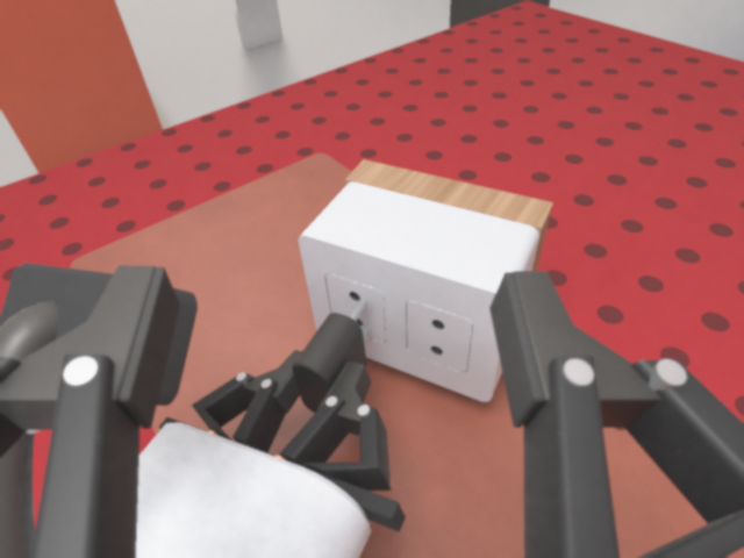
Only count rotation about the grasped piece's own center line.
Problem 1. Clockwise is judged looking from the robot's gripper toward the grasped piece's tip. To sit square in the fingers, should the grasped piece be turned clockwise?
No

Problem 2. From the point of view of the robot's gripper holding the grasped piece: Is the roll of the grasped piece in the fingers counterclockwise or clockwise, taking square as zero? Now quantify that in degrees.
13° clockwise

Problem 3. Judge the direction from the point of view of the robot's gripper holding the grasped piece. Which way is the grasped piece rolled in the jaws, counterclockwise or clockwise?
Clockwise

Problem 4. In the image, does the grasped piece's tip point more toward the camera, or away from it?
Away

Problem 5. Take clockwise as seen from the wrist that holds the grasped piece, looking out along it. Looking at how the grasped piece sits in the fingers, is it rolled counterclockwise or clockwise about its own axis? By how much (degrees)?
13° clockwise
